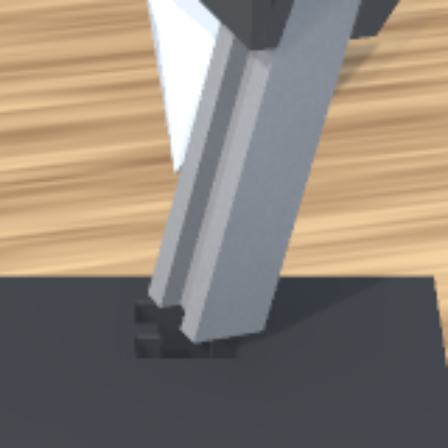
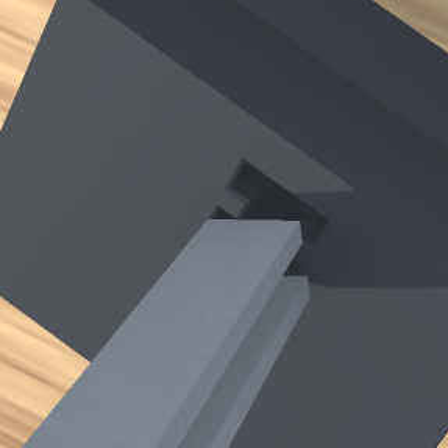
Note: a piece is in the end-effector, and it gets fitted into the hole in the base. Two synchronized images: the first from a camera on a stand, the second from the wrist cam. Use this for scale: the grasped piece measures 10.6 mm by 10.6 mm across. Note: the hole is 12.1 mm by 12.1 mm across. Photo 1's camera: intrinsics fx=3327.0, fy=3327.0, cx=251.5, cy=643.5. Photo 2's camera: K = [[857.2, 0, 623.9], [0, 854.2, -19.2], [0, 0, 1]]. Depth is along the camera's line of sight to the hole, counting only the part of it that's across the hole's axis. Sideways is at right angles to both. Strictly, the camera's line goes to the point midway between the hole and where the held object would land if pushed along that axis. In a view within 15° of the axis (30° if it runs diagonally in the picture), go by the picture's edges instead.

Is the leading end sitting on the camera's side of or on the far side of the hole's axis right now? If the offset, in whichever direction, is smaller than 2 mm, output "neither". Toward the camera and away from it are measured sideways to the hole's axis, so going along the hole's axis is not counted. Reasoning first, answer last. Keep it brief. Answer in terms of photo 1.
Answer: Photo 1: leading end at [204, 317], hole at [186, 328]
Photo 2: leading end at [262, 254], hole at [263, 228]
Let g be the gap along the axis, d the offset away from photo 1's camera, and s the offset to the right in photo 1
s ≈ 2.2 mm
In photo 1 it looks 1.5 mm out along the axis: 0.83 g + 0.56 d = 1.5
In photo 2 it looks 1.9 mm out along the axis: 0.69 g - 0.7 d - 0.19 s = 1.9
Solving: g = 2.4 mm, d = -0.9 mm
Answer: neither

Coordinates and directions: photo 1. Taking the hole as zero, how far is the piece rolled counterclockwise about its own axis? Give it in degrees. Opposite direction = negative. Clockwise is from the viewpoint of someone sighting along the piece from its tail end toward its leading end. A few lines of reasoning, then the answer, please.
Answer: Across its leading end, its midline runs from [174, 322] to [233, 312]
Matched to the hole, that would run from [168, 310] to [239, 323]
So it's rolled about 32° counterclockwise
Answer: 32

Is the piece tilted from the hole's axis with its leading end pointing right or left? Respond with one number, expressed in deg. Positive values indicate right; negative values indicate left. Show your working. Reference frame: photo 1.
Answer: Leading end at [204, 317]
30 mm back along its center line: [262, 110]
If it were straight, that would be at [208, 106]
The difference has a component of 53.9 px right
At about 8.44 px/mm, that's 53.9 / 8.44 = 6.4 mm
Its tail end leans asin(6.4 / 30) = 12° that way, so its leading end points left
Answer: -12

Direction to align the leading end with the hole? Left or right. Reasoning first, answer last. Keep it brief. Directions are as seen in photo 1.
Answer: Leading end at [204, 317], hole at [186, 328]
Gap along the axis ≈ 2.4 mm
Pushed straight in, it lands at [203, 333]
Its miss has a component of 17.4 px right
Scale that way ≈ 8.02 px/mm
Offset = 17.4 / 8.02 = 2.2 mm
Answer: left
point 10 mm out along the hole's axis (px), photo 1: [187, 261]
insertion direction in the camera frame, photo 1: [-0.03, 0.77, 0.64]
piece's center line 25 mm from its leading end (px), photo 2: [146, 428]
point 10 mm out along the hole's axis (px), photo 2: [208, 272]
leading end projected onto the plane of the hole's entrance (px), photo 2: [274, 244]
